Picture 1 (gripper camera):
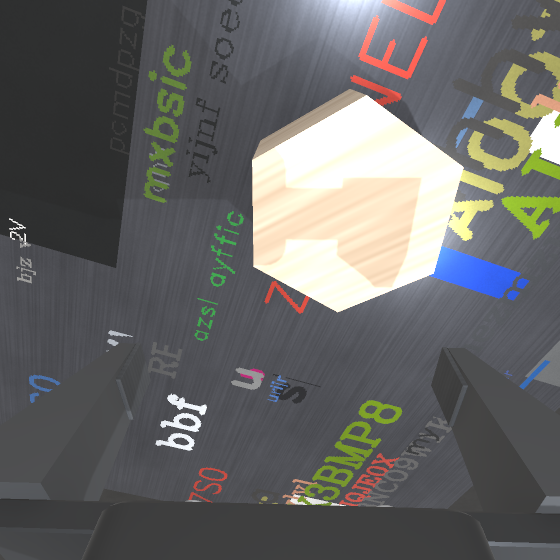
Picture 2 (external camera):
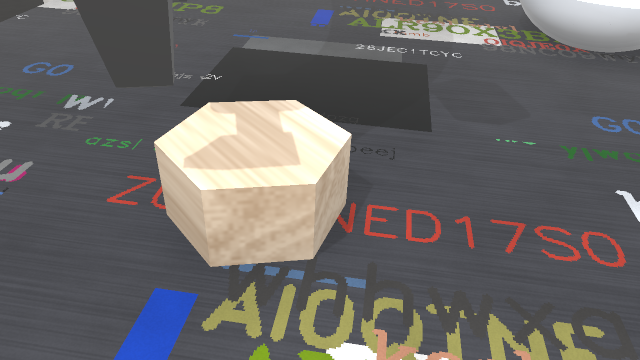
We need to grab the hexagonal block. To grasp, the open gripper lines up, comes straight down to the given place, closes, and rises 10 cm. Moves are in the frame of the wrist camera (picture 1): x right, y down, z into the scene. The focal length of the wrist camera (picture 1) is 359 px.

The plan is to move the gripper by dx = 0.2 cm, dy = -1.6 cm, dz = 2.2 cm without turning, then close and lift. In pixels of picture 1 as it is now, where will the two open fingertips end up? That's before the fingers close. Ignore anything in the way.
(172, 307) and (416, 310)

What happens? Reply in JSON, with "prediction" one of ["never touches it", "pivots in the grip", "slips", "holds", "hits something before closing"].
{"prediction": "never touches it"}

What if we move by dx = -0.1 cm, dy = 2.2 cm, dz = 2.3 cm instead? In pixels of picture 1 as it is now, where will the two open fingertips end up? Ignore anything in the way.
(164, 404) and (406, 409)

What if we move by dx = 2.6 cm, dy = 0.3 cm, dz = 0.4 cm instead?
(226, 366) and (508, 371)

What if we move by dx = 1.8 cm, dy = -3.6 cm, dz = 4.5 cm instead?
(222, 261) and (433, 263)

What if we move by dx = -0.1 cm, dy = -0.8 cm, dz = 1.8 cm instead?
(160, 329) and (411, 332)

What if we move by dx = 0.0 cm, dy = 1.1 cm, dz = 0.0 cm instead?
(146, 396) and (436, 401)

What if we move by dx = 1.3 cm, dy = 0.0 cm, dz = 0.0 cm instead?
(185, 361) and (476, 366)
